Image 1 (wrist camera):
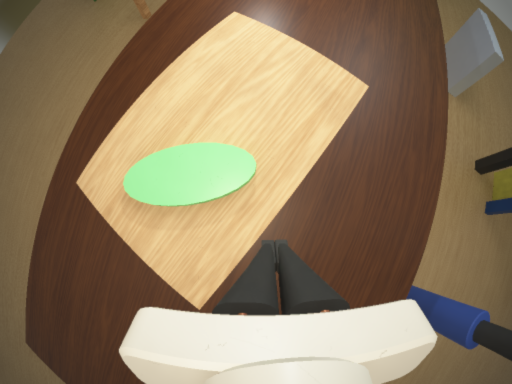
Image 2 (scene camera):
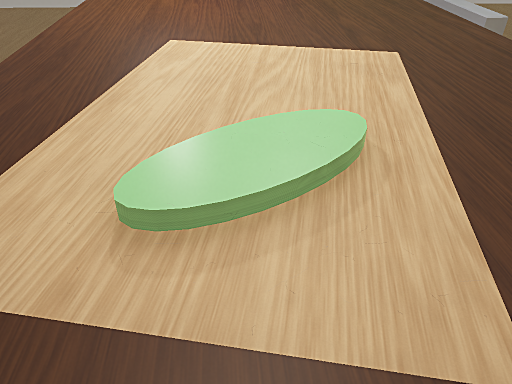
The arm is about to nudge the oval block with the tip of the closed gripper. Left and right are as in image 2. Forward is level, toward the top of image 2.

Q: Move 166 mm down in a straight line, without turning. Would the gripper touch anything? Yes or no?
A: Yes
